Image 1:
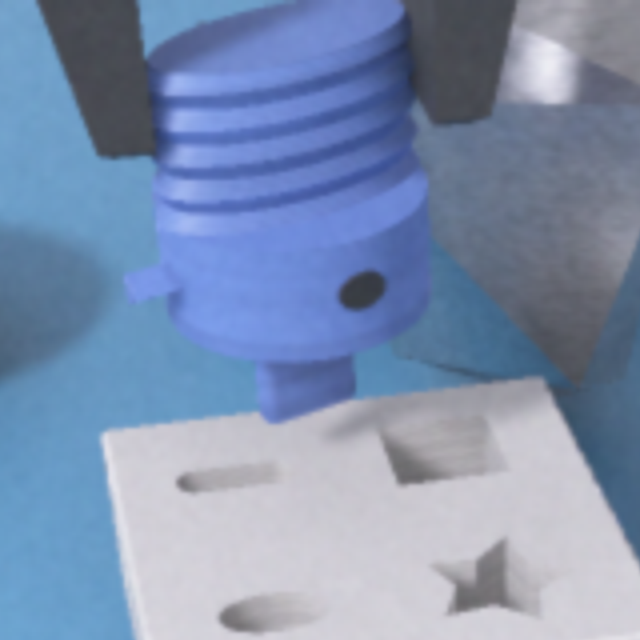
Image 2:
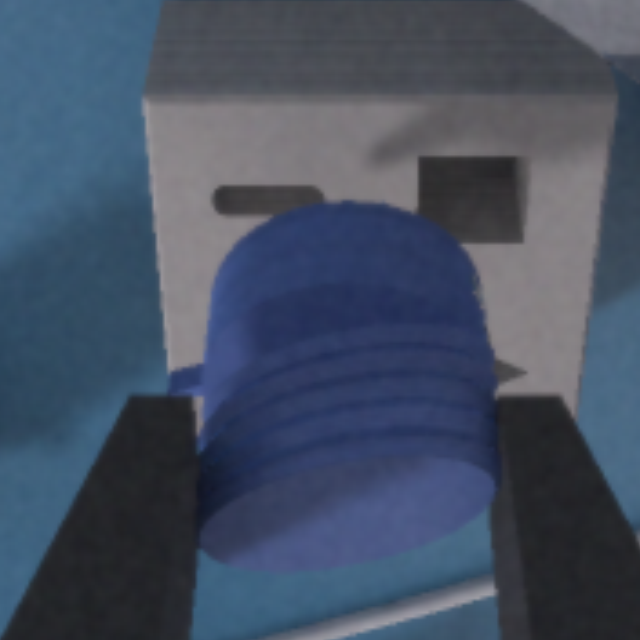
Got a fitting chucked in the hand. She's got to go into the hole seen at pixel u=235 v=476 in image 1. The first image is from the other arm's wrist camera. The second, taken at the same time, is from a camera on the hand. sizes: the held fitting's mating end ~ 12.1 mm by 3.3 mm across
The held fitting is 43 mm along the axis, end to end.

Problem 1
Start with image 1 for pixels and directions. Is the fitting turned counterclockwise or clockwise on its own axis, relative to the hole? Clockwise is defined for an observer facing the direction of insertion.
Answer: Counterclockwise

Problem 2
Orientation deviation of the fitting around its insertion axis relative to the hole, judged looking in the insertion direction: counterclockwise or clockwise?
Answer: counterclockwise

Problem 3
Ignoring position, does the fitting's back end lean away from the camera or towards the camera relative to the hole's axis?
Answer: Towards

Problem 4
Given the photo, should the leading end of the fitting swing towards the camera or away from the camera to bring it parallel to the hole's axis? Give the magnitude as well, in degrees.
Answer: Towards, 1.5°

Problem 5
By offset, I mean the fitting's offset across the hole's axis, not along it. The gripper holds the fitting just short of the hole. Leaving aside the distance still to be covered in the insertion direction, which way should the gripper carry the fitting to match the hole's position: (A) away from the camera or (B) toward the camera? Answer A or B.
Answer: B

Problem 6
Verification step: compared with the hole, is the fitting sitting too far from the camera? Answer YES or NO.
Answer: YES

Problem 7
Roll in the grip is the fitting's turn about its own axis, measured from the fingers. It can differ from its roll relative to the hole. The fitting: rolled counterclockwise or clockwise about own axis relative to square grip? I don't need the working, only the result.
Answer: Counterclockwise

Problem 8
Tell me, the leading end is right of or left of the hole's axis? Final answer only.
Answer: Right

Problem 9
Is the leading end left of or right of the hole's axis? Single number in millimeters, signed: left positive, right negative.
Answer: -9.2
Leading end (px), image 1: [308, 405]
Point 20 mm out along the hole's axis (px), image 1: [217, 317]
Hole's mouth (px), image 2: [268, 200]
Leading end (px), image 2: [346, 222]
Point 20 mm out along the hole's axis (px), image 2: [260, 311]
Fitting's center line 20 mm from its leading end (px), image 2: [346, 343]
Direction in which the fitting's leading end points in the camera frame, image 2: [0.01, -0.59, 0.81]
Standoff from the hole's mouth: 6.8 mm
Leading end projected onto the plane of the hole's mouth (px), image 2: [346, 187]
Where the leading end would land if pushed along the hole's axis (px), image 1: [312, 457]
